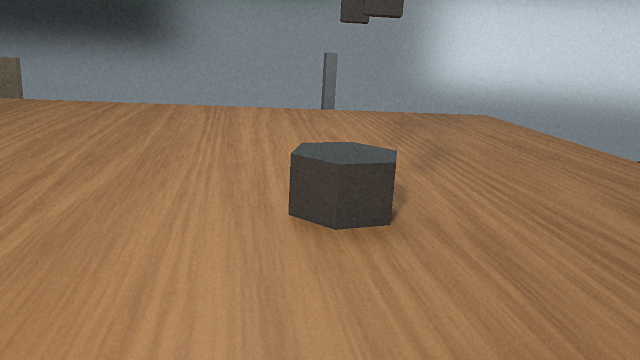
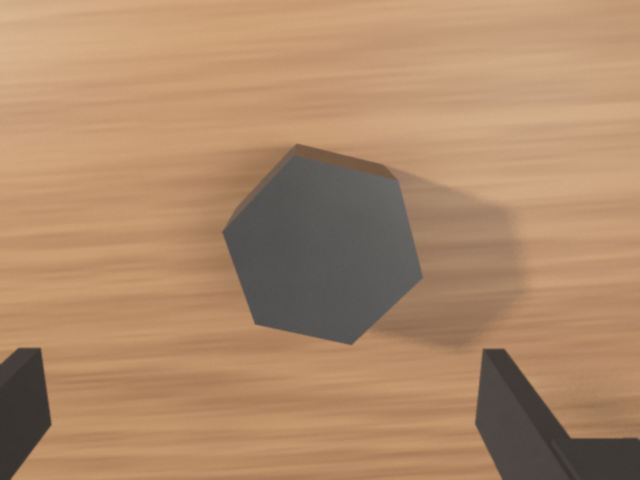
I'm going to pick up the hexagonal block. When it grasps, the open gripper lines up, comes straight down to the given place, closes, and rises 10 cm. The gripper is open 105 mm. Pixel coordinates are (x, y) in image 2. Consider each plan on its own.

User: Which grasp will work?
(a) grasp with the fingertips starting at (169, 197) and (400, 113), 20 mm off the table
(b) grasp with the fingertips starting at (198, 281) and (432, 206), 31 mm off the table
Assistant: (b)
